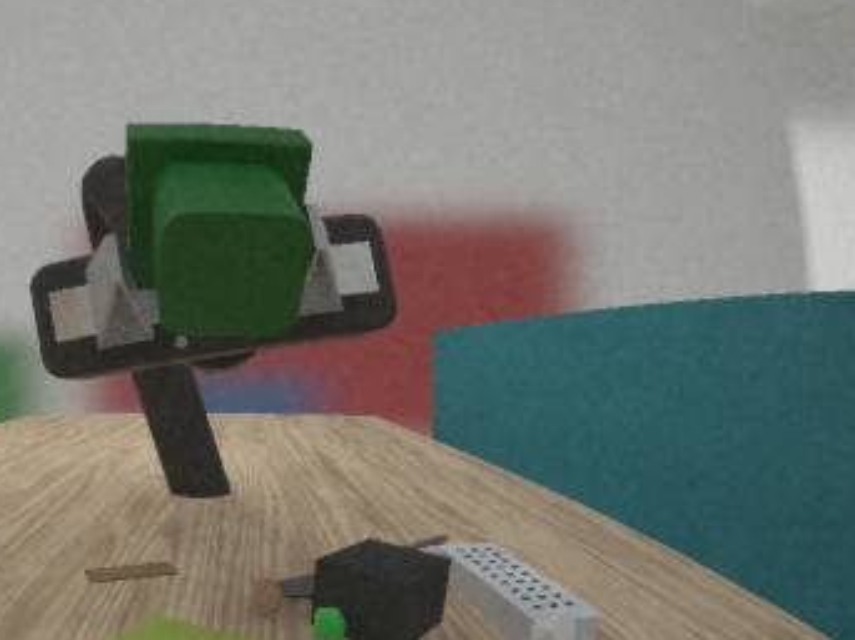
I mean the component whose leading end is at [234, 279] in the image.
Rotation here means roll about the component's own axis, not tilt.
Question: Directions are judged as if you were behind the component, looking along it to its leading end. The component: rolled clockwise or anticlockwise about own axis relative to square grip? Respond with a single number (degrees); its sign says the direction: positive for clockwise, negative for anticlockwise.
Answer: -12
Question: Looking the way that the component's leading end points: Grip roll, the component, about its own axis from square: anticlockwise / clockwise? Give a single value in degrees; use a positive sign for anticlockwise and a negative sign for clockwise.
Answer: 12
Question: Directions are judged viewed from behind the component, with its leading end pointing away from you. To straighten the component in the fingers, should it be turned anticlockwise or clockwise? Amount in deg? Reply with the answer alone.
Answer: Clockwise, 12°
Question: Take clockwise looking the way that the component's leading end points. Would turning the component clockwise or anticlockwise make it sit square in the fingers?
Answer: Clockwise
